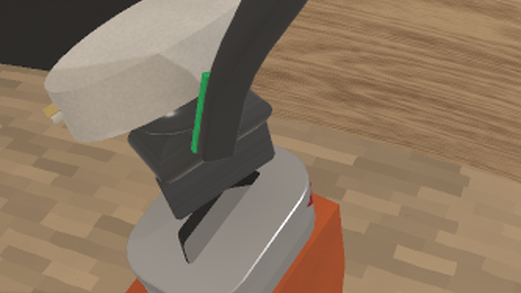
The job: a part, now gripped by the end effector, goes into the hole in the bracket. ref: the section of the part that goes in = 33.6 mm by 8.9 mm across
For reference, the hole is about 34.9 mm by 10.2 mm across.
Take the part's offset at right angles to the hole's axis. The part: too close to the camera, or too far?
Too far
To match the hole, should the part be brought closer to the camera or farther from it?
Closer
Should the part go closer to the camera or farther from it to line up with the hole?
Closer
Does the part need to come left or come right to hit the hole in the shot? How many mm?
Left, 4.8 mm
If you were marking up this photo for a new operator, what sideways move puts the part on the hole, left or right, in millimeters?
Left, 4.8 mm
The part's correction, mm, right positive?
-4.8 mm
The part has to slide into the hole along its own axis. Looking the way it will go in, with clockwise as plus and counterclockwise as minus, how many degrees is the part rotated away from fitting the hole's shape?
+21°
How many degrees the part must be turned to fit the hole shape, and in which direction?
21° counterclockwise
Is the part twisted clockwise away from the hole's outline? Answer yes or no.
Yes
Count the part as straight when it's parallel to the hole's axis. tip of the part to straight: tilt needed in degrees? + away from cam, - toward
+5°
